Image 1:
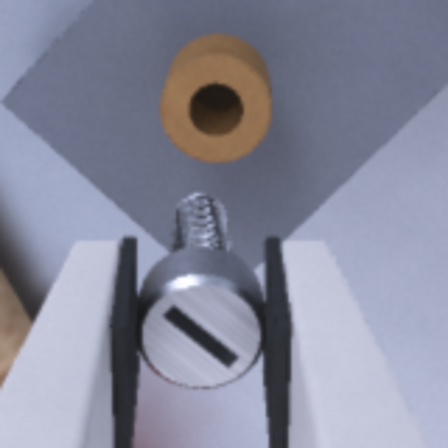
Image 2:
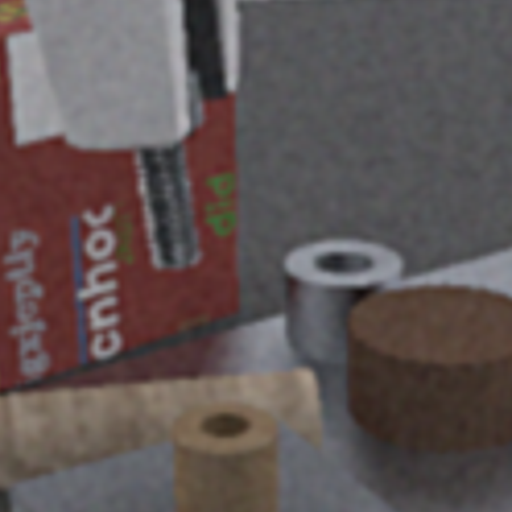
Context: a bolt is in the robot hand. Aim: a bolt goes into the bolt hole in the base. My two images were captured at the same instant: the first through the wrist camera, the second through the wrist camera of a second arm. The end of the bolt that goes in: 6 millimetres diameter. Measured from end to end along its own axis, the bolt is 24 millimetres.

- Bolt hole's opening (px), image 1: (215, 109)
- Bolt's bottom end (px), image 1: (201, 218)
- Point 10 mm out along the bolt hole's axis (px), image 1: (213, 132)
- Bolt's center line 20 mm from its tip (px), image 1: (201, 315)
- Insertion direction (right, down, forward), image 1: [0.04, -0.25, 0.97]
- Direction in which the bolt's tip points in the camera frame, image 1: [0.00, -0.35, 0.94]
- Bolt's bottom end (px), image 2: (176, 260)
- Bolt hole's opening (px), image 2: (225, 425)
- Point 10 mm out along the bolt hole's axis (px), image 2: (223, 355)
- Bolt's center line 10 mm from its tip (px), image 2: (165, 184)
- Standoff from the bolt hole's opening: 21.8 mm
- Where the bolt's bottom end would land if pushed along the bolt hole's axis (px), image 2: (182, 416)
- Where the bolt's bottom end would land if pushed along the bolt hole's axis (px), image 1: (208, 157)

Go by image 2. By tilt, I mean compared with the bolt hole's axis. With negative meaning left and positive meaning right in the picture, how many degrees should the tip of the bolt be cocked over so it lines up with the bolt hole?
-6.2°

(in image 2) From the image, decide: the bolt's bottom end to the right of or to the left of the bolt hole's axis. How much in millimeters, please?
Left, 5.5 mm

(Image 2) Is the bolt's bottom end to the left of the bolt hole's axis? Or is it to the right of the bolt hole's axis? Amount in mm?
Left, 5.5 mm

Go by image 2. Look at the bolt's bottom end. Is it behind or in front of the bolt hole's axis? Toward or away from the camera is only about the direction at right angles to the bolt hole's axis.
Behind

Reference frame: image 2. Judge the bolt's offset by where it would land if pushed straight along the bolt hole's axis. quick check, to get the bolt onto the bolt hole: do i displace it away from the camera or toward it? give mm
toward the camera, 2.9 mm

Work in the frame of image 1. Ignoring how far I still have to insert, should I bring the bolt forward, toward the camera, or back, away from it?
I should bring it forward.

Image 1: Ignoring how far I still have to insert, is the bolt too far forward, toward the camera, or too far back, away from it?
It's too far back.
